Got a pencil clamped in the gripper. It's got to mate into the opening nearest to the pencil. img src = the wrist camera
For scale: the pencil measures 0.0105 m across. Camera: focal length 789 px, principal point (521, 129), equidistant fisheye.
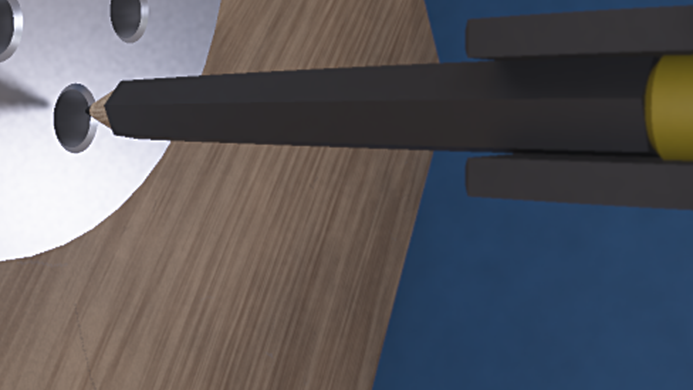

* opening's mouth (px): (76, 118)
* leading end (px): (87, 110)
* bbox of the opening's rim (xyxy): [57, 89, 94, 147]
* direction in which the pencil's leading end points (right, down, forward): [-0.87, -0.01, 0.50]
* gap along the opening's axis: 5.1 mm
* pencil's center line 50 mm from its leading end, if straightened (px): (331, 113)
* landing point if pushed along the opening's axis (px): (67, 110)
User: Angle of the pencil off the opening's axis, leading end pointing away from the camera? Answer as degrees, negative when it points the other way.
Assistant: 20
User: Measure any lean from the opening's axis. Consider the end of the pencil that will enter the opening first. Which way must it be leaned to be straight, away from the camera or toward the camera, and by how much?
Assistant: Toward the camera, 20°
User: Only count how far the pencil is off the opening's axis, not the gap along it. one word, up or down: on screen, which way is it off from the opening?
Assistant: up
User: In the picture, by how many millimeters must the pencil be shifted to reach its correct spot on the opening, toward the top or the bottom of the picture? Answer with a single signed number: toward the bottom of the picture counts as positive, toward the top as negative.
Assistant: +1.4 mm
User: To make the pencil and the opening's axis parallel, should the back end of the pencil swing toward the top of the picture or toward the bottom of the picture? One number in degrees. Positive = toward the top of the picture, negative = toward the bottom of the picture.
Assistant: 0
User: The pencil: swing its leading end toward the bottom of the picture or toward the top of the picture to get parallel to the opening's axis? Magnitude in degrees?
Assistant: 0°
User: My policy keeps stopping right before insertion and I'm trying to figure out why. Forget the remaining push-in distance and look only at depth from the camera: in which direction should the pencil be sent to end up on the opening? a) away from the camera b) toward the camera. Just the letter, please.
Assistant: a
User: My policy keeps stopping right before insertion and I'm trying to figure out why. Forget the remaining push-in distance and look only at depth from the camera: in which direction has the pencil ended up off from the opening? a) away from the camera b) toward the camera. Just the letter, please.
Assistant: b
